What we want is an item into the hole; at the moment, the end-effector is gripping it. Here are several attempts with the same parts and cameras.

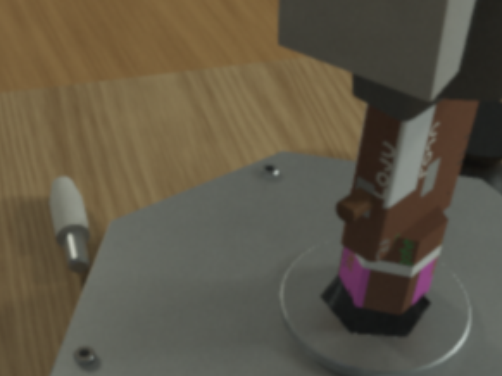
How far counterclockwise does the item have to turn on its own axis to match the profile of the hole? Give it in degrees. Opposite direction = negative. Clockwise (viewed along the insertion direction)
11
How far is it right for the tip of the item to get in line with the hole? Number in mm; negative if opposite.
-0.7
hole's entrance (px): (375, 299)

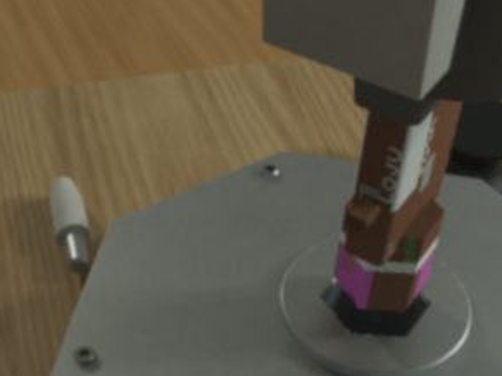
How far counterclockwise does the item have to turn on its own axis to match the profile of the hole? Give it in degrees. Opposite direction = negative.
0
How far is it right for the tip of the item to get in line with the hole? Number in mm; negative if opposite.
0.0
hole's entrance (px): (375, 299)

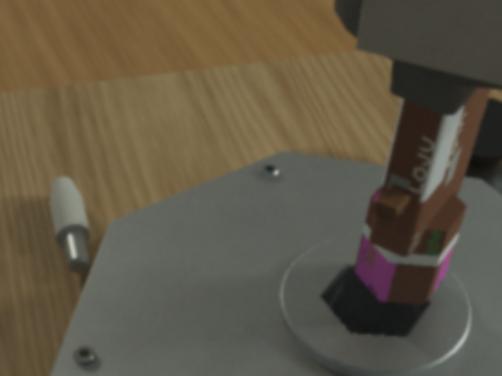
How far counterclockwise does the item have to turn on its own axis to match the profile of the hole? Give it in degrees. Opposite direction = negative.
0
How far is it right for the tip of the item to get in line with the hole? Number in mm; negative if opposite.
-3.4
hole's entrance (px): (375, 299)

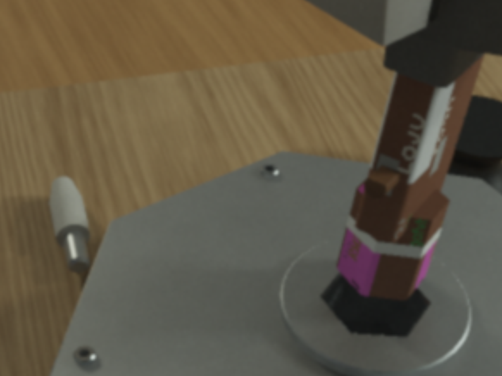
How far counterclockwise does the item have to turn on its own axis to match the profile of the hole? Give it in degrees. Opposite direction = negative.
-1
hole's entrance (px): (375, 299)
